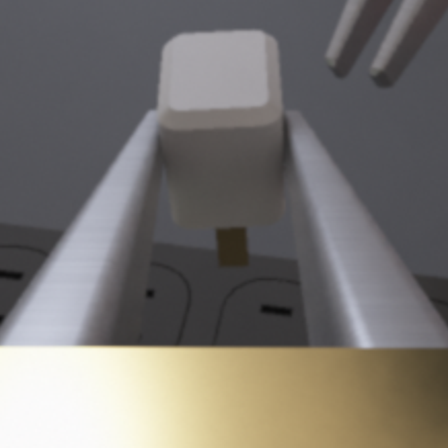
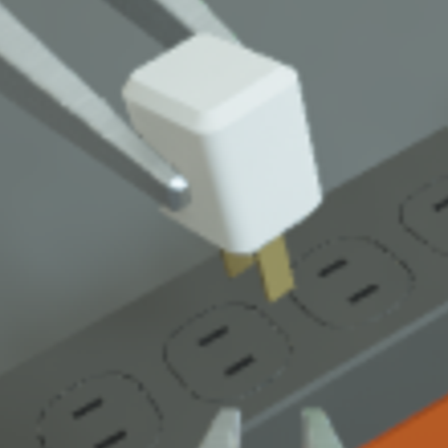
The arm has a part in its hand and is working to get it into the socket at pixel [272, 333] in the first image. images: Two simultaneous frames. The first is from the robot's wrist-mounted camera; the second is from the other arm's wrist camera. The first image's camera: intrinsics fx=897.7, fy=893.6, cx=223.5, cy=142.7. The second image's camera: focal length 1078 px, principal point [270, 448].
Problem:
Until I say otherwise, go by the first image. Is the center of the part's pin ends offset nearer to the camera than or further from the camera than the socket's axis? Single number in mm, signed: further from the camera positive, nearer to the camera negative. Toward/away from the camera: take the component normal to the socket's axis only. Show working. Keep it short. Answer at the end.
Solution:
The first image: tip at [234, 242], socket at [272, 333]
The second image: tip at [260, 282], socket at [226, 350]
Let g be the gap along the axis, d the offset away from the first image's camera, and s the offset to the right in the first image
s ≈ -8.1 mm
In the first image it looks 19.0 mm out along the axis: 0.58 g + 0.81 d + 0.03 s = 19.0
In the second image it looks 10.6 mm out along the axis: 0.76 g - 0.59 d - 0.27 s = 10.6
Solving: g = 19.0 mm, d = 10.2 mm
Final answer: +10.2
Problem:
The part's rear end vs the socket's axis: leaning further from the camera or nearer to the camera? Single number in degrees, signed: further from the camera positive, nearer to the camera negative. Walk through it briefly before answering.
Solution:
If it were straight, the part would be seen about 41° from end-on
It's seen about 42° from end-on
Its rear end leans 42 - 41 = 1° further from the camera, so its tip points nearer to the camera
Final answer: +1
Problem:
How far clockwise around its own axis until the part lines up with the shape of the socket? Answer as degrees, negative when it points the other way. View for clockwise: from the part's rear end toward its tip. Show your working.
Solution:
Across its tip, its midline runs from [219, 243] to [248, 242]
Matched to the socket, that would run from [219, 241] to [248, 244]
So it's rolled about 11° anticlockwise
Final answer: +11
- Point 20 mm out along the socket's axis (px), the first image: [272, 276]
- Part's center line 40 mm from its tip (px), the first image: [221, 98]
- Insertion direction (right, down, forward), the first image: [0.03, 0.74, 0.67]
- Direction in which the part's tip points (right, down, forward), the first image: [0.07, 0.75, 0.66]
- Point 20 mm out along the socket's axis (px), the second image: [200, 281]
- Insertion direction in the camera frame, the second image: [0.24, 0.65, 0.72]
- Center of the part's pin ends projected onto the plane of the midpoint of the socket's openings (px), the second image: [282, 348]
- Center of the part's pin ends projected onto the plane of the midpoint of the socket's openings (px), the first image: [235, 297]
